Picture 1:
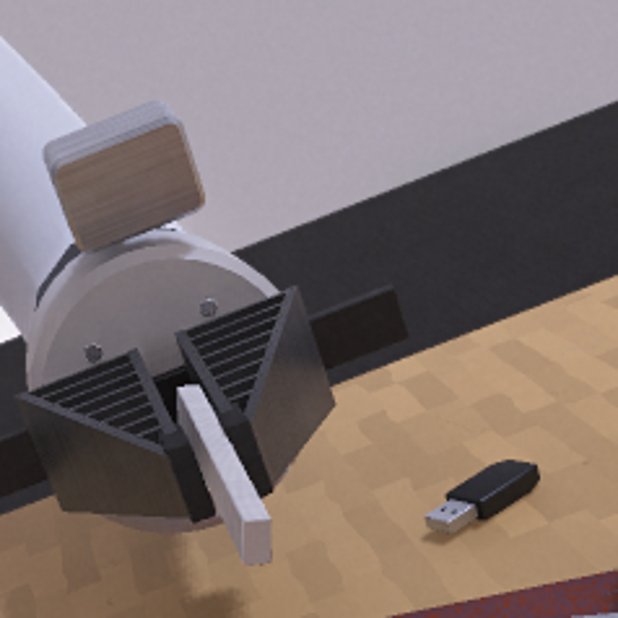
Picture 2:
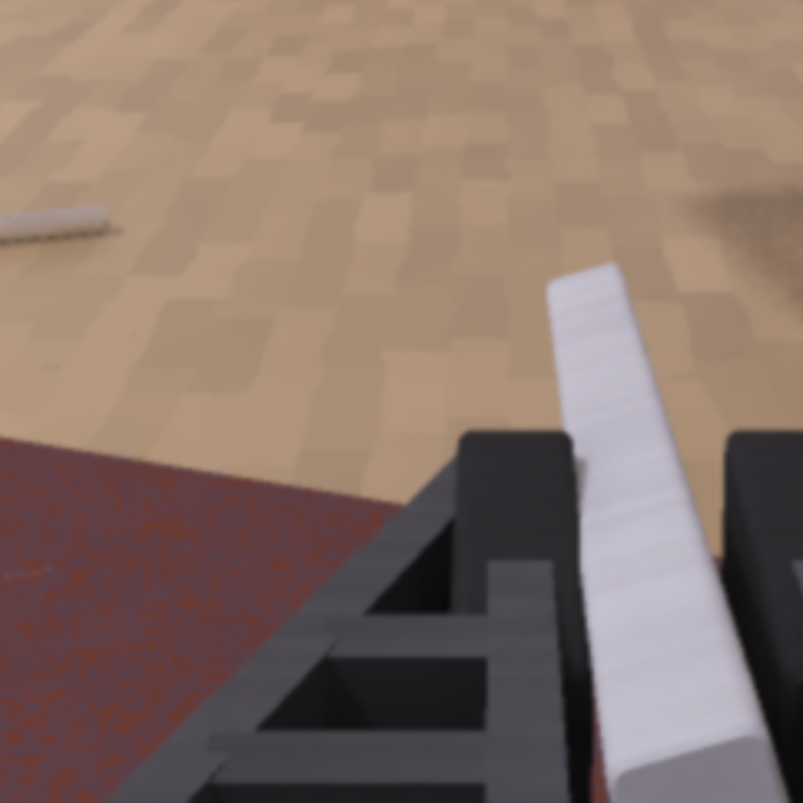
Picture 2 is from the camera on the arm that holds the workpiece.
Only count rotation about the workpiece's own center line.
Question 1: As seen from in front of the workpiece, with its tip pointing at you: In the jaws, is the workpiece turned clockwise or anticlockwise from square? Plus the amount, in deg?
16° clockwise
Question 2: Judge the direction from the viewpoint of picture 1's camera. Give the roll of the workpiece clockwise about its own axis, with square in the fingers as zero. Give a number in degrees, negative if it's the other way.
16
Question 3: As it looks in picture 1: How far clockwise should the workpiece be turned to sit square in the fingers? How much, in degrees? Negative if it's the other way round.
-16
